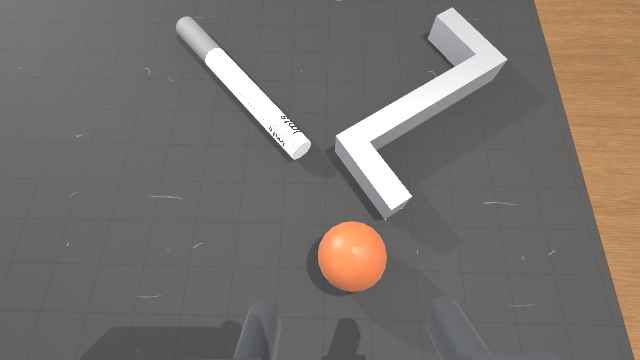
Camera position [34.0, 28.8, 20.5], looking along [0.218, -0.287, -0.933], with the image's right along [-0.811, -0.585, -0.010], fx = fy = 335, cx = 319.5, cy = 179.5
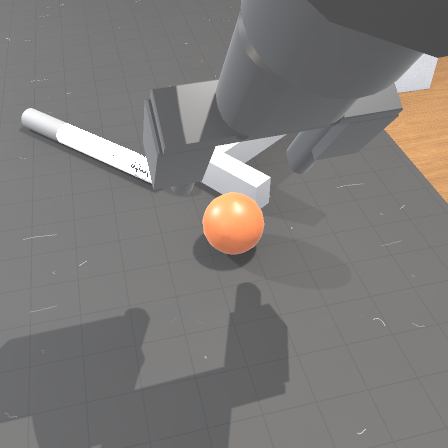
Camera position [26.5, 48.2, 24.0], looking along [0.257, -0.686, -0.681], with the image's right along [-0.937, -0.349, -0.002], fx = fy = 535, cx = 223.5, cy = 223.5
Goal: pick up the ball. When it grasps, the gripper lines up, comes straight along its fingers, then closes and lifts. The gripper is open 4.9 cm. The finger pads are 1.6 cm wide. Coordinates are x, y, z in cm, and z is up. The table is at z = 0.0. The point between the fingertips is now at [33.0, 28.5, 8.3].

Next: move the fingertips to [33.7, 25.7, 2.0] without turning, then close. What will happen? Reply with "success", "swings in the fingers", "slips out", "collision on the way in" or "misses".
success

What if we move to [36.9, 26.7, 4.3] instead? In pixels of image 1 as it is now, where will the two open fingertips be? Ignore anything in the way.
[249, 235] and [350, 233]

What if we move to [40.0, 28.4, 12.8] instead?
[48, 150] and [238, 146]

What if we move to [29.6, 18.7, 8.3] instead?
[499, 157] and [622, 155]
